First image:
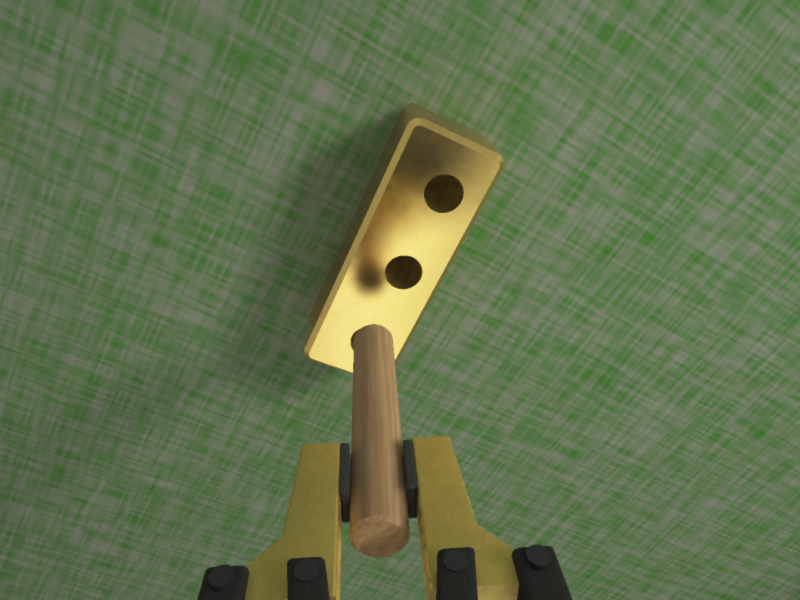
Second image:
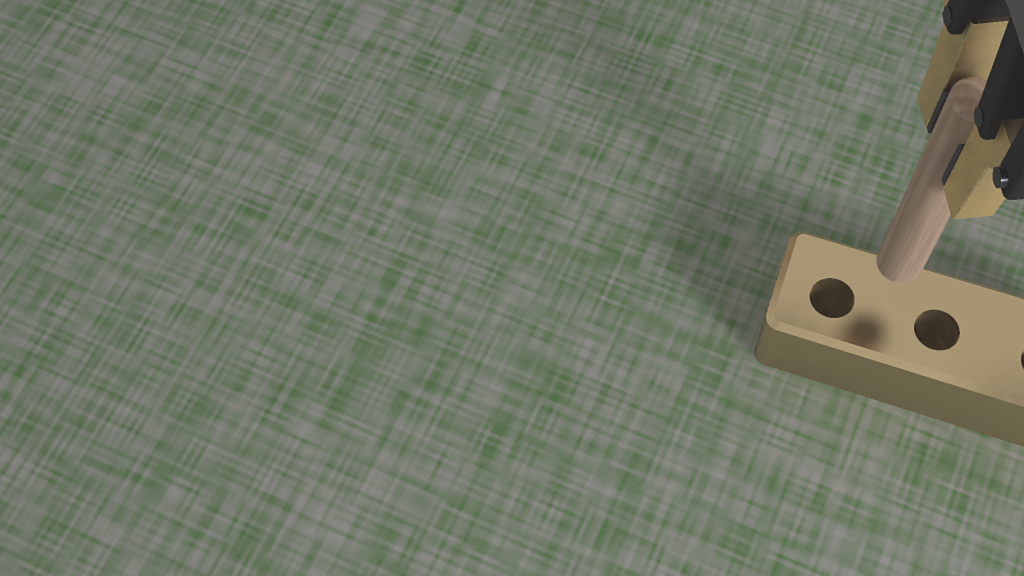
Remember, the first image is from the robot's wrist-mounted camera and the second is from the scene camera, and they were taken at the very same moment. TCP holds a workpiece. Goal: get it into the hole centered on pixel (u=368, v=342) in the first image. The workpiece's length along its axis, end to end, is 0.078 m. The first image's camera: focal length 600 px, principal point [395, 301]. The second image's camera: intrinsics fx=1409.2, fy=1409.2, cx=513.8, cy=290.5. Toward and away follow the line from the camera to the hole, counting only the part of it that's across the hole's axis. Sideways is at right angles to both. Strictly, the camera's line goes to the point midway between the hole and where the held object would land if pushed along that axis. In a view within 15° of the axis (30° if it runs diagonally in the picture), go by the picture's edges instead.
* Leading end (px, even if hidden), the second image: [898, 264]
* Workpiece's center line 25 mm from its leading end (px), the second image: [921, 217]
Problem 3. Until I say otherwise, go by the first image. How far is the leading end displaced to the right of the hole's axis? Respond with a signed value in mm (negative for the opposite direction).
1.8
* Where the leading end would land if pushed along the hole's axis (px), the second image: [881, 298]
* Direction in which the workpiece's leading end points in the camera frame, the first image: [-0.05, -0.47, 0.88]
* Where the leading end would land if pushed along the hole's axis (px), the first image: [371, 308]
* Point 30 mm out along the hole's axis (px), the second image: [853, 247]
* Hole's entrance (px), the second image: [832, 297]
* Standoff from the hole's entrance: 20.8 mm
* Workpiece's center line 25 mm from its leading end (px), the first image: [374, 386]
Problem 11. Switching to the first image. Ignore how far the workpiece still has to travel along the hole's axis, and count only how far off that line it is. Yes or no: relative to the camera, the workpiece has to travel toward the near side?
No
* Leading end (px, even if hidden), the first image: [373, 339]
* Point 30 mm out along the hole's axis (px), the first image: [369, 392]
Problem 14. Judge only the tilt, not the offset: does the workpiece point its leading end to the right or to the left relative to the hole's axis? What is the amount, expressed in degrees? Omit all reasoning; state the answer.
0.6 degrees right
